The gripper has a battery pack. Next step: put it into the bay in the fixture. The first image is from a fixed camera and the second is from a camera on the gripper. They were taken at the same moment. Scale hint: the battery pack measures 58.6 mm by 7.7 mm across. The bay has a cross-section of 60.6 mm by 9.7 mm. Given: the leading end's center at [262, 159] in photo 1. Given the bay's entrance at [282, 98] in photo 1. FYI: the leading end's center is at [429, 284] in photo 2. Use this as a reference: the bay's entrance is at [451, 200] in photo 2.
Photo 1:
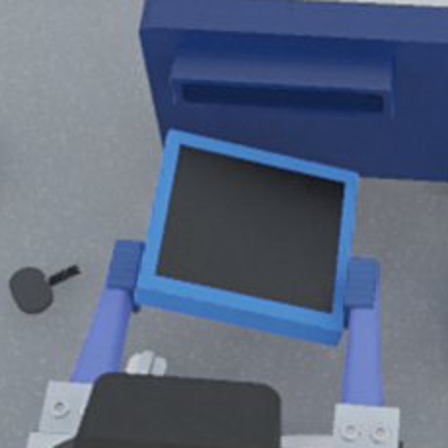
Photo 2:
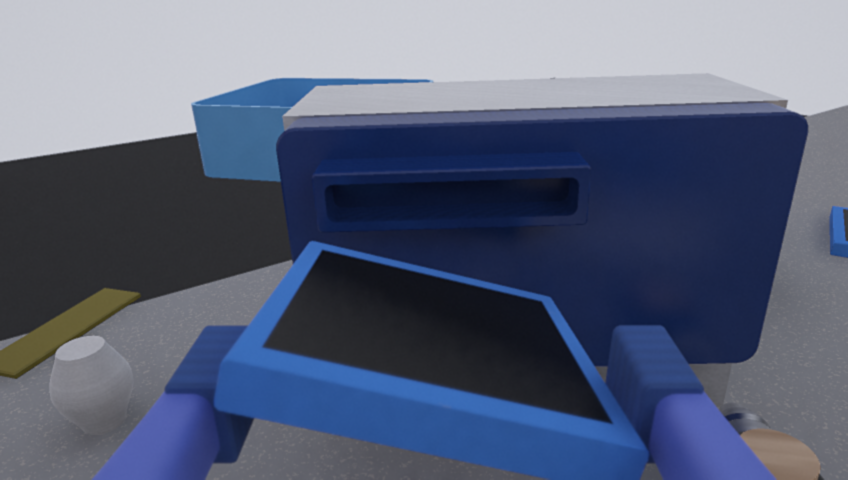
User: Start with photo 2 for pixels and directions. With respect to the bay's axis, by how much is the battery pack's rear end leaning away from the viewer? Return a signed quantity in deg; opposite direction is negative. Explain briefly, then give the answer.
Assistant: If it were straight, the battery pack would be seen about 28° from end-on
It's seen about 19° from end-on
Its rear end leans 28 - 19 = 9° toward the viewer, so its leading end points away from the viewer
Answer: -9
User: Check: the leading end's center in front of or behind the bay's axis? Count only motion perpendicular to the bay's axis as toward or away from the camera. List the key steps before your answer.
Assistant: Photo 2: leading end at [429, 284], bay at [451, 200]
Photo 1: leading end at [262, 159], bay at [282, 98]
Let g be the gap along the axis, d the offset away from photo 2's camera, and s the offset to the right in photo 2
s ≈ -5.8 mm
In photo 2 it looks 19.2 mm out along the axis: 0.34 g + 0.94 d + 0.06 s = 19.2
In photo 1 it looks 19.0 mm out along the axis: 0.81 g + 0.58 d - 0.09 s = 19.0
Solving: g = 10.7 mm, d = 16.9 mm
Answer: Behind
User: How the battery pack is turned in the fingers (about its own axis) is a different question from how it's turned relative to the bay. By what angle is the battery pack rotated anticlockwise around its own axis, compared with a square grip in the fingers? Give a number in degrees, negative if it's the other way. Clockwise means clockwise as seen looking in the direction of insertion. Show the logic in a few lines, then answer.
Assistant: Across its leading end, its midline runs from [305, 255] to [548, 312]
Square in the fingers, that would run from [303, 285] to [553, 283]
So it's rolled about 14° clockwise
Answer: -14
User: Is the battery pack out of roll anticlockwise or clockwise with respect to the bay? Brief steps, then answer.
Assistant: Across its leading end, its midline runs from [305, 255] to [548, 312]
Matched to the bay, that would run from [304, 289] to [553, 279]
So it's rolled about 16° clockwise
Answer: Clockwise
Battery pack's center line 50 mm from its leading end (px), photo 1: [243, 286]
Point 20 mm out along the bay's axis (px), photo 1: [274, 153]
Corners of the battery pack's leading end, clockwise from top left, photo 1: [169, 128], [359, 173], [352, 189], [164, 145]
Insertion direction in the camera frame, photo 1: [0.08, -0.81, 0.58]
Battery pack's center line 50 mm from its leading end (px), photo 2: [434, 389]
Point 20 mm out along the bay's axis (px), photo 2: [454, 233]
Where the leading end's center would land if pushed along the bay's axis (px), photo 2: [429, 264]
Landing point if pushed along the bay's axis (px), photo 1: [266, 130]
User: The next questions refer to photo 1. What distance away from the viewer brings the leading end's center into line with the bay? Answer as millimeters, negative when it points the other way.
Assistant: -17.5
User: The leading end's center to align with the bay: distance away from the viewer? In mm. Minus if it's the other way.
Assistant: -17.5
